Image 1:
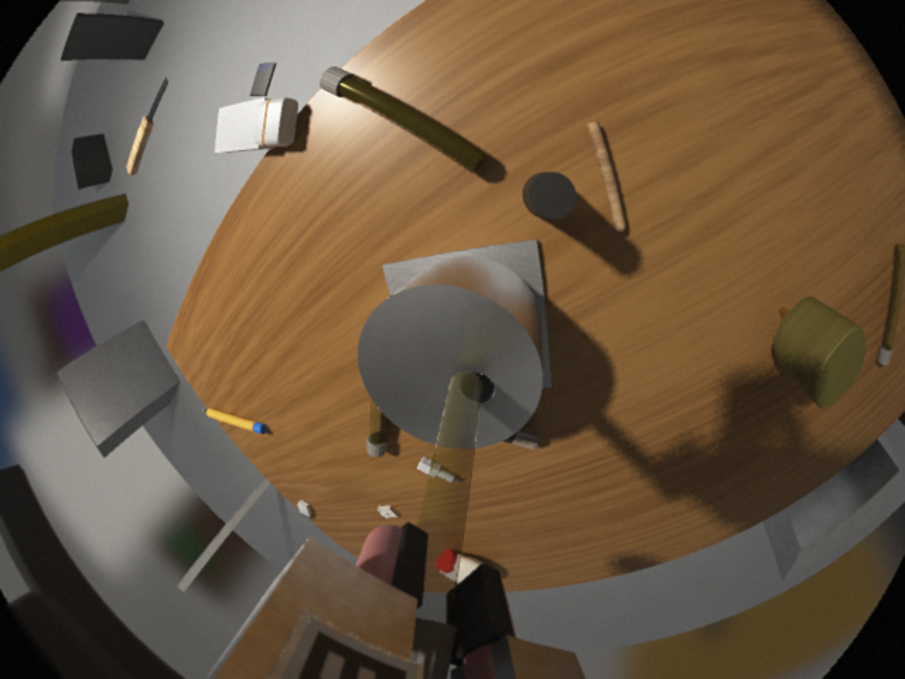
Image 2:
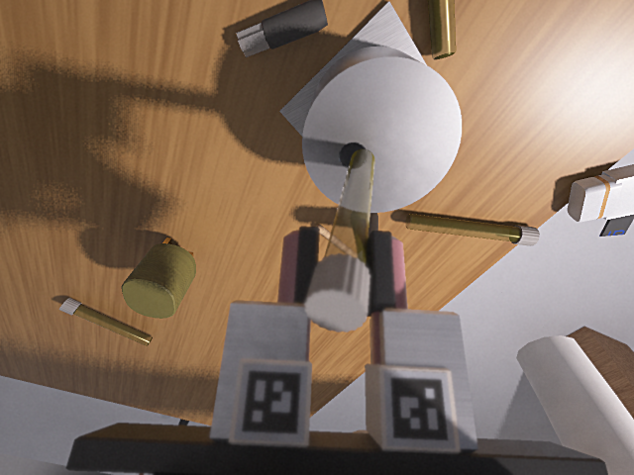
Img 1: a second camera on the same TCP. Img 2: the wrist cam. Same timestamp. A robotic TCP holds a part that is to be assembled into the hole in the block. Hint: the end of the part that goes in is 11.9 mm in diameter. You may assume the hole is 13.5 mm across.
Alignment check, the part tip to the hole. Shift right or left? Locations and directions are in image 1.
Right
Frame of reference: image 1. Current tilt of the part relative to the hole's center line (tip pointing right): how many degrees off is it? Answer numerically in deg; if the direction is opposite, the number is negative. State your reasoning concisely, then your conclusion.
Tip at [466, 382]
50 mm back along its center line: [446, 498]
If it were straight, that would be at [425, 486]
The difference has a component of 24.0 px right
At about 3.84 px/mm, that's 24.0 / 3.84 = 6.2 mm
Its rear end leans asin(6.2 / 50) = 7° that way, so its tip points left
Final answer: -7
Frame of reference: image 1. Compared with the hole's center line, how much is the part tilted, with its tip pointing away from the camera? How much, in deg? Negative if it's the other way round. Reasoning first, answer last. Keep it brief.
Tip at [466, 382]
50 mm back along its center line: [446, 498]
If it were straight, that would be at [425, 486]
The difference has a component of 5.6 px farther from the camera
At about 2.07 px/mm, that's 5.6 / 2.07 = 2.7 mm
Its rear end leans asin(2.7 / 50) = 3° that way, so its tip points closer to the camera
Final answer: -3
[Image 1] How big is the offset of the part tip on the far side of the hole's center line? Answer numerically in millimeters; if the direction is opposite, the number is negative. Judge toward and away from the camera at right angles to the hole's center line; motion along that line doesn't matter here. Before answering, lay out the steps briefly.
Image 1: tip at [466, 382], hole at [476, 388]
Image 2: tip at [362, 160], hole at [352, 156]
Let g be the gap along the axis, d the offset away from image 1's camera, and s the offset to the right in image 1
s ≈ -4.5 mm
In image 1 it looks -0.9 mm out along the axis: 0.59 g + 0.81 d + 0.03 s = -0.9
In image 2 it looks 2.6 mm out along the axis: 0.37 g - 0.92 d + 0.1 s = 2.6
Solving: g = 2.1 mm, d = -2.5 mm
Final answer: -2.5
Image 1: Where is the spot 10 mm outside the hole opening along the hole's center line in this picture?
[471, 403]
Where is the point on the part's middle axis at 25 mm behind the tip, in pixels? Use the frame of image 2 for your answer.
[358, 181]
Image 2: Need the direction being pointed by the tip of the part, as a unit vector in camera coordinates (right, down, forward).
[0.20, -0.58, 0.79]
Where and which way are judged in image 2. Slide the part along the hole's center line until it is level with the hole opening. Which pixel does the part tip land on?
[362, 158]
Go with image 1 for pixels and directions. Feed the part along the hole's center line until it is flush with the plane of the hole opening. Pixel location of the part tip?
[467, 379]
